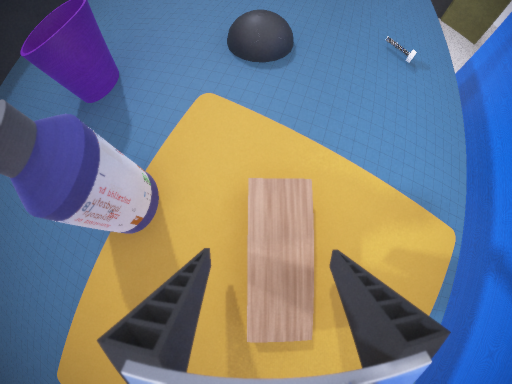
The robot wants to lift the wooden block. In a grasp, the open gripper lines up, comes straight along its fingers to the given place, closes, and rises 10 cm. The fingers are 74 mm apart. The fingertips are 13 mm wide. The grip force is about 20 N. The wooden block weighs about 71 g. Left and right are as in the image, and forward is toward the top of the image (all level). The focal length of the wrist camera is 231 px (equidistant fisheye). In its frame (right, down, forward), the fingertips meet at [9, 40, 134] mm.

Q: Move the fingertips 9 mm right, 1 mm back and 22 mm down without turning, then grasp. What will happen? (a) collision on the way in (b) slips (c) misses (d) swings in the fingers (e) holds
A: e

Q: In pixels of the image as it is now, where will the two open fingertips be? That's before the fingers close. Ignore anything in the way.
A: [229, 256] and [333, 256]

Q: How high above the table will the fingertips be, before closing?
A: 11 mm
